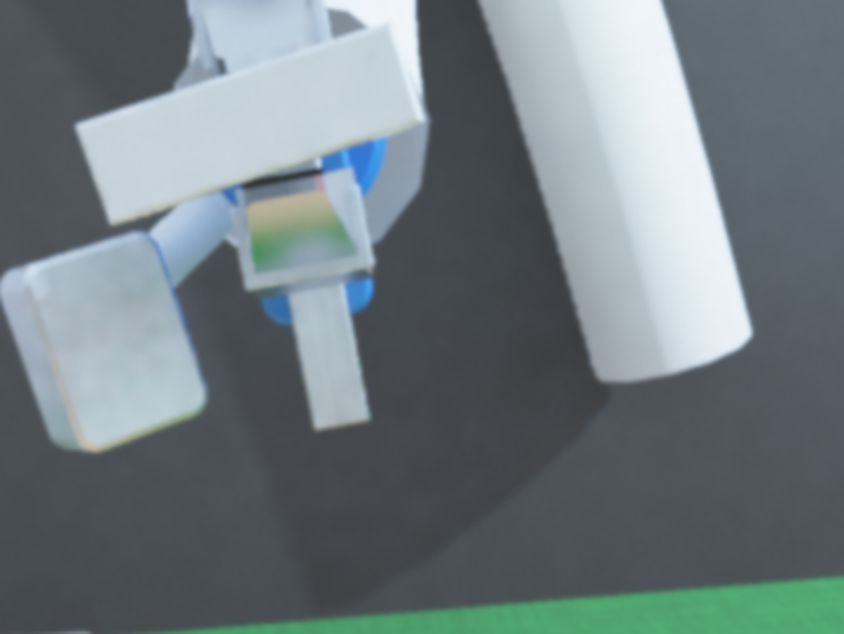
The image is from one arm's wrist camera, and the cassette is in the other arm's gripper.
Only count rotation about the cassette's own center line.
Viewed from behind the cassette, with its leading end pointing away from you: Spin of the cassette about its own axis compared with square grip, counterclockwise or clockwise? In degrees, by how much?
Clockwise, 7°
